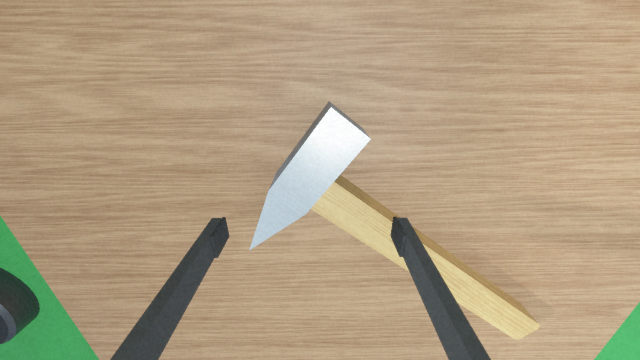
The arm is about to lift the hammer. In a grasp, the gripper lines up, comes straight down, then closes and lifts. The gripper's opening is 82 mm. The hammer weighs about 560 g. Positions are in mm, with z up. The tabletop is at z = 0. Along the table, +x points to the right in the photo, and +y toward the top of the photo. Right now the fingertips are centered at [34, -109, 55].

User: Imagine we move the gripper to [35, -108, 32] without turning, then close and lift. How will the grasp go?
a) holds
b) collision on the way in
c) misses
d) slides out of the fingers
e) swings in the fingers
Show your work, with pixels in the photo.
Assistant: Open fingertips: [242, 202] and [381, 202]
Their height above the table: 32 mm
Way in: clear.
Between the pads: nothing. They close 5 mm short of it.
Answer: c
